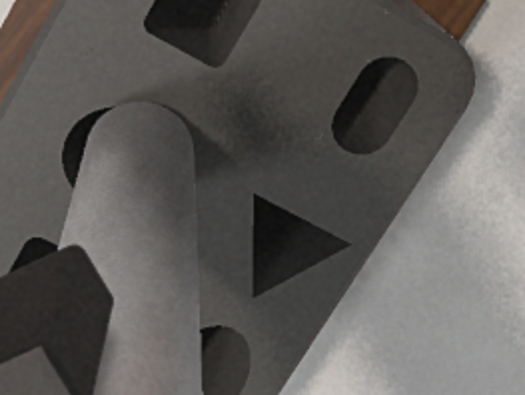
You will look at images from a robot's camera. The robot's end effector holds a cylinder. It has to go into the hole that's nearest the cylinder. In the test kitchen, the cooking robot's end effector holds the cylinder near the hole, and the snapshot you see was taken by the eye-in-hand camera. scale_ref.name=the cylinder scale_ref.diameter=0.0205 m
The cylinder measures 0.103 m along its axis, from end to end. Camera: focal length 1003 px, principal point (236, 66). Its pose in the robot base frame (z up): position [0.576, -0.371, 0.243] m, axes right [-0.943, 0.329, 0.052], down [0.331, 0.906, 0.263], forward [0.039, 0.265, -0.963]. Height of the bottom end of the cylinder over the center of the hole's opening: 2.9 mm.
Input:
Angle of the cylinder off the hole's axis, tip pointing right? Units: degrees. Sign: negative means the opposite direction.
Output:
0
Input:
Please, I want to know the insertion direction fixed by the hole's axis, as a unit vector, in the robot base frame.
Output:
[0.00, 0.00, -1.00]
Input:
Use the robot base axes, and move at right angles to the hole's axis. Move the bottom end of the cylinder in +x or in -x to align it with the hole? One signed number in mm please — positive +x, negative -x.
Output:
5
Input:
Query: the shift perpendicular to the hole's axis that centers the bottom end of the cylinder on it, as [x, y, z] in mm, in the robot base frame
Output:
[5.3, 0.8, 0.0]
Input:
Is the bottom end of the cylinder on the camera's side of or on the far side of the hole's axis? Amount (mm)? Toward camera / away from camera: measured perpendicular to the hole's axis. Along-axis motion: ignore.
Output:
camera's side, 3 mm
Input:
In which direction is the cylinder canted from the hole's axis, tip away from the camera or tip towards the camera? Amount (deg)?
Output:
0°
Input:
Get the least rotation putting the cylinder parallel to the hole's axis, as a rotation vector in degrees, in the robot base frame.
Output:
[0, 0, 0]
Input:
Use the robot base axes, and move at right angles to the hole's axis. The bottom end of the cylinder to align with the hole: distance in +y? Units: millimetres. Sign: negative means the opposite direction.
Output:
1
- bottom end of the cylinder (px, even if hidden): (140, 151)
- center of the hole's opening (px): (116, 158)
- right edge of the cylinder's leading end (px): (187, 157)
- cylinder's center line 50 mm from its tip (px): (126, 272)
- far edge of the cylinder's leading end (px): (133, 195)
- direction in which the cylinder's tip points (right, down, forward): [-0.05, -0.26, 0.96]
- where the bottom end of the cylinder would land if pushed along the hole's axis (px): (140, 146)
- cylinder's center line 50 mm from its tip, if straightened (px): (126, 271)
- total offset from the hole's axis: 5 mm
